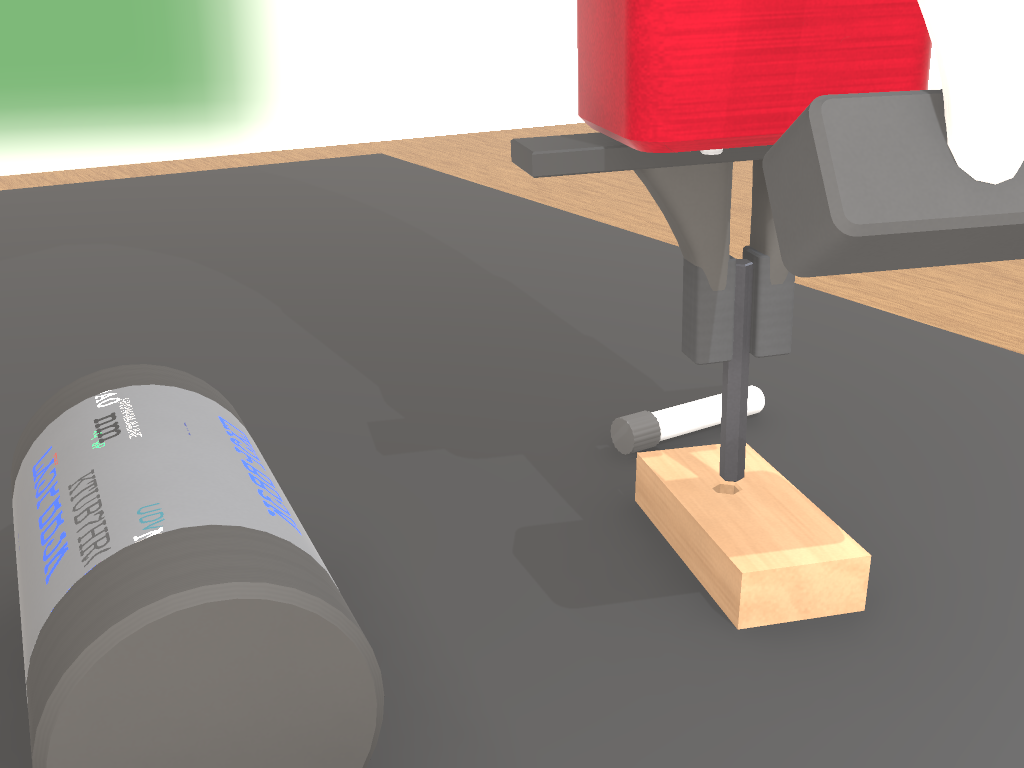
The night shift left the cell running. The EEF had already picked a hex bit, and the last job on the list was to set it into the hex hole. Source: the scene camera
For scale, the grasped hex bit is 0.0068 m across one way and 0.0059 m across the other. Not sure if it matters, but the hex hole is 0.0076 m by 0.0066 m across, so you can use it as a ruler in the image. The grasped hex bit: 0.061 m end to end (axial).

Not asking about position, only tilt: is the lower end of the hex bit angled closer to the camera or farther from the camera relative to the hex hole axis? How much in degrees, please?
Farther, 1.1°
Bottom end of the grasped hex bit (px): x=731, y=477
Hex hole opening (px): x=726, y=487
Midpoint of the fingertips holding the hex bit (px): x=735, y=352
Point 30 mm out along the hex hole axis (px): x=733, y=386
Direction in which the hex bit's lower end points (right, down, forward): [0.03, 0.93, 0.36]
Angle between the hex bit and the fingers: 0.0°
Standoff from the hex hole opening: 3.8 mm
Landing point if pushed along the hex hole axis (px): x=730, y=490
